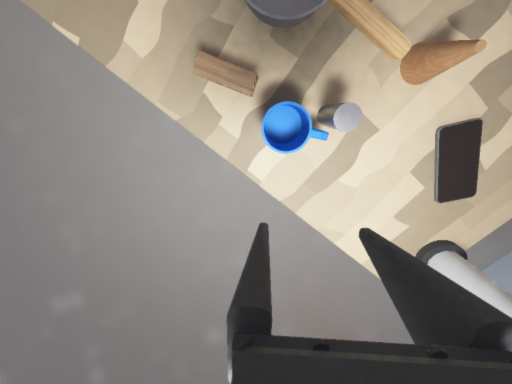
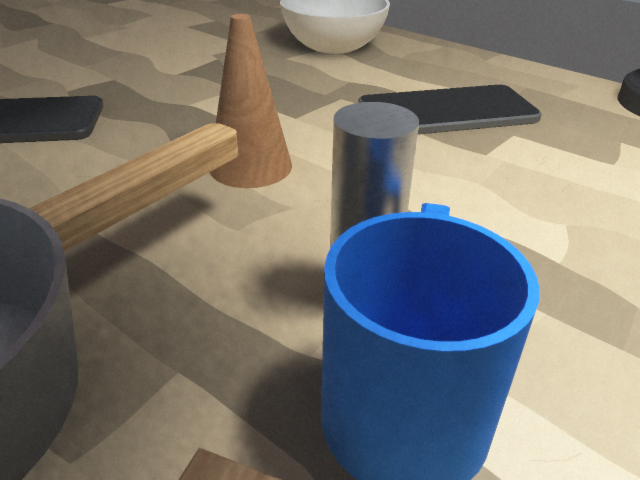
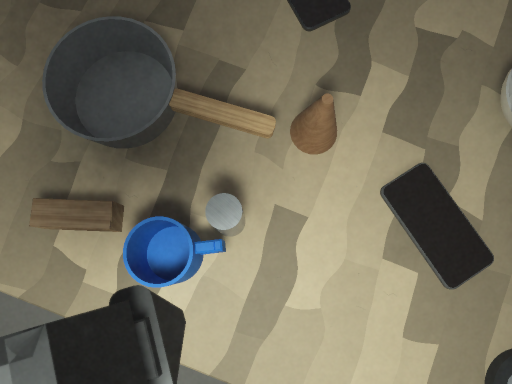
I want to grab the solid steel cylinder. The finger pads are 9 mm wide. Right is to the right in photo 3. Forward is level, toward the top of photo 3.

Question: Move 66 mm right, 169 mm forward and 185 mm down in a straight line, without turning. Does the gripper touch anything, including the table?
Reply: No.
